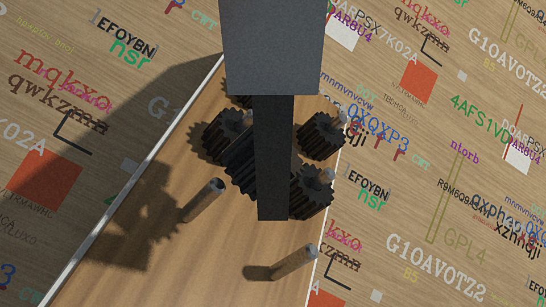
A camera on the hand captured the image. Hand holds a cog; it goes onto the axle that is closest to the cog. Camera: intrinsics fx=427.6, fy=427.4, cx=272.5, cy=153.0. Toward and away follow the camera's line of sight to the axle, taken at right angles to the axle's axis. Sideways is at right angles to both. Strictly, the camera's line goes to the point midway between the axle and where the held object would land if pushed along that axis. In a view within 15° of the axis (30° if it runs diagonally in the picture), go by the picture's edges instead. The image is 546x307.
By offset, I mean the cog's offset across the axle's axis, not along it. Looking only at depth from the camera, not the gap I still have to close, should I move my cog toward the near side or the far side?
Toward the near side.
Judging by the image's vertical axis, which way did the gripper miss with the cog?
Down
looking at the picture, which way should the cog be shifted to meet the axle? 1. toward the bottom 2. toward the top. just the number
2
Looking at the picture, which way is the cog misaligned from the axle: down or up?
Down
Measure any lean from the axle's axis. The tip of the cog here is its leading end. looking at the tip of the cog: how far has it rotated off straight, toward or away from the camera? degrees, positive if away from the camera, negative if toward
-15°
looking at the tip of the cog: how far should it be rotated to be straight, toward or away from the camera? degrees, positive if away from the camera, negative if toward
+15°
